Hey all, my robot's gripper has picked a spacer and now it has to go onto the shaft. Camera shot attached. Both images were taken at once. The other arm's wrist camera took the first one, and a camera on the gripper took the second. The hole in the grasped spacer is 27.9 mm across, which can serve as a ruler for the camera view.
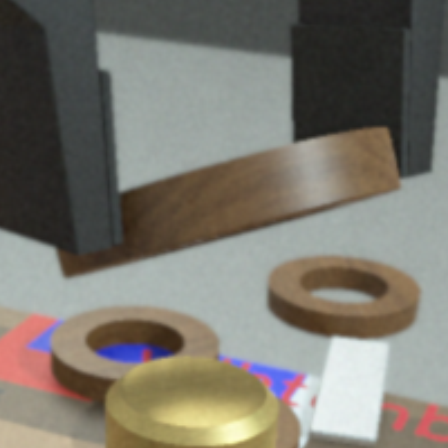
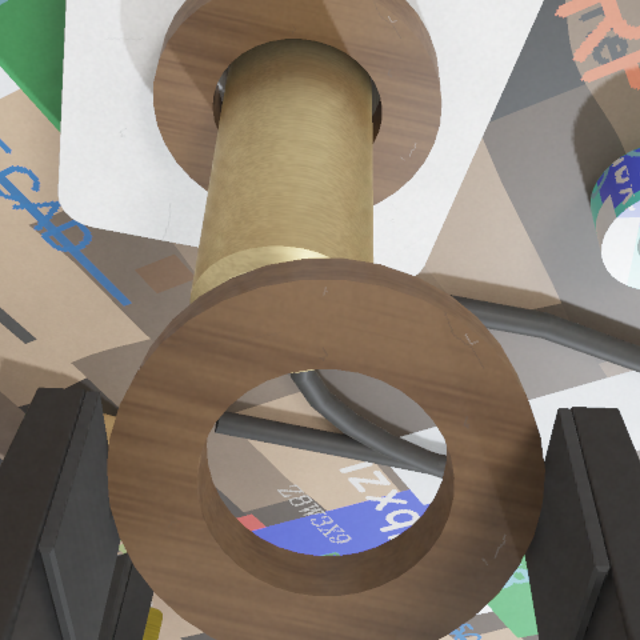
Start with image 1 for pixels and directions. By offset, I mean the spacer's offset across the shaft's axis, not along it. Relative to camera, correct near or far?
Near
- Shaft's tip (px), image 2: (281, 323)
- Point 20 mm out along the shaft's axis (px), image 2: (271, 449)
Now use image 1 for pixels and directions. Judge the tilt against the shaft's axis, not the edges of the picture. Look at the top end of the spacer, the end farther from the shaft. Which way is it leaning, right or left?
Left
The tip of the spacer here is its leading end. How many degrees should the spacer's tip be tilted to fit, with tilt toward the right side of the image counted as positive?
-18°
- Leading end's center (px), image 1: (230, 235)
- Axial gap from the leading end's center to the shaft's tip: 21.4 mm
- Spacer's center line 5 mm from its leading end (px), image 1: (221, 199)
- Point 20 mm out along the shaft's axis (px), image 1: (199, 257)
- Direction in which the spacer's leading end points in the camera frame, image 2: [0.01, -0.34, 0.94]
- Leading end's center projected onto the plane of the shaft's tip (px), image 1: (221, 373)
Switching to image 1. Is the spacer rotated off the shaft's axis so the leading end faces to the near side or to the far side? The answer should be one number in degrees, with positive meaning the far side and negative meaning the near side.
-22
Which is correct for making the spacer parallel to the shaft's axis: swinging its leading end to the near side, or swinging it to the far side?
Far side
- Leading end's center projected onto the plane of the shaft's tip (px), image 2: (331, 316)
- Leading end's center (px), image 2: (326, 453)
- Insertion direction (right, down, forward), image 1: [-0.03, 0.87, 0.48]
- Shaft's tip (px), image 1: (192, 389)
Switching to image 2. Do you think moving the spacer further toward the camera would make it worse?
Yes
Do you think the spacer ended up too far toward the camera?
Yes
